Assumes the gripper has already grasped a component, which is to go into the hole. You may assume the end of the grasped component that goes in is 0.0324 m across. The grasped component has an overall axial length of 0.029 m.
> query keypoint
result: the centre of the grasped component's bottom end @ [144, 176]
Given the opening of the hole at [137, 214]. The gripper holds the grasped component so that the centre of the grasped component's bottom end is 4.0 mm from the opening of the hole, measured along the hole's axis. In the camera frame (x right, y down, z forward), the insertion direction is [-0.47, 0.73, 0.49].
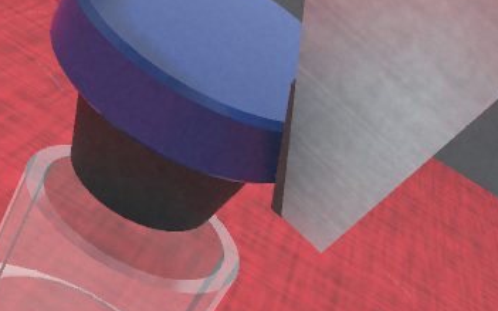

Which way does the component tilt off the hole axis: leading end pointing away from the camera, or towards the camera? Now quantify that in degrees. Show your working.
Leading end at [144, 176]
20 mm back along its center line: [194, 79]
If it were straight, that would be at [199, 73]
The difference has a component of 5.8 px towards the camera
At about 1.94 px/mm, that's 5.8 / 1.94 = 3.0 mm
Its top leans asin(3.0 / 20) = 9° that way, so its leading end points away from the camera
Final answer: 9 degrees away
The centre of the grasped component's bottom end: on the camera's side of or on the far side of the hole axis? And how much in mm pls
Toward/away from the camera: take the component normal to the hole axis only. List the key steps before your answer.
Leading end at [144, 176], hole at [137, 214]
Gap along the axis ≈ 4.0 mm
Pushed straight in, it lands at [134, 195]
Its miss has a component of 14.4 px away from the camera
Scale that way ≈ 2.67 px/mm
Offset = 14.4 / 2.67 = 5.4 mm
Final answer: 5.4 mm to the far side
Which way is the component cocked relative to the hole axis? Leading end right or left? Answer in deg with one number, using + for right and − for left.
+1
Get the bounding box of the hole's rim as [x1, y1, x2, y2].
[43, 155, 223, 279]
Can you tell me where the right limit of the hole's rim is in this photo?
[223, 261]
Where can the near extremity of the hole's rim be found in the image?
[114, 258]
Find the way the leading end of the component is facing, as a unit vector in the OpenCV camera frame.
[-0.43, 0.66, 0.62]
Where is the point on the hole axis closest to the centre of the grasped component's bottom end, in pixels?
[147, 194]
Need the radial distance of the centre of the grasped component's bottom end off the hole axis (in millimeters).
5.7
